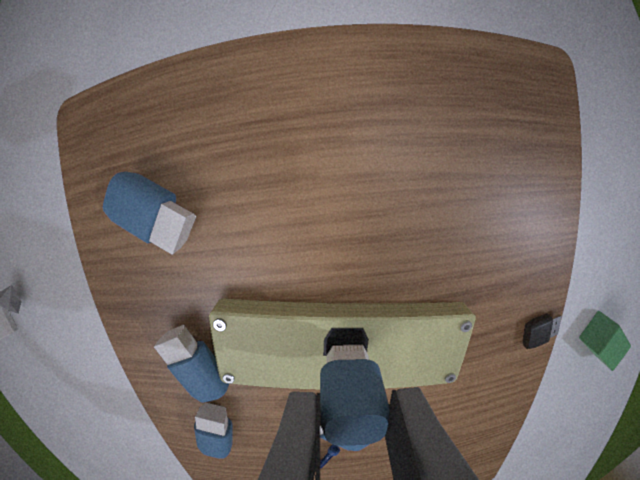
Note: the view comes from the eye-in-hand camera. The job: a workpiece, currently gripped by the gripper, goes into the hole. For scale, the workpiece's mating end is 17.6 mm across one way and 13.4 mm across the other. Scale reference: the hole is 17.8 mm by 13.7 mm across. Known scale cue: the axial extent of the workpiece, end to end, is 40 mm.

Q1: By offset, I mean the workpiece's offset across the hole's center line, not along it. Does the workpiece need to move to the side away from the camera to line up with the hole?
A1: No
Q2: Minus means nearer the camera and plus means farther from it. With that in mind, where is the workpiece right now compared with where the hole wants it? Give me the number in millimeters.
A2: +2.0 mm
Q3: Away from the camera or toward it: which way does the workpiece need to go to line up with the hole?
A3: toward
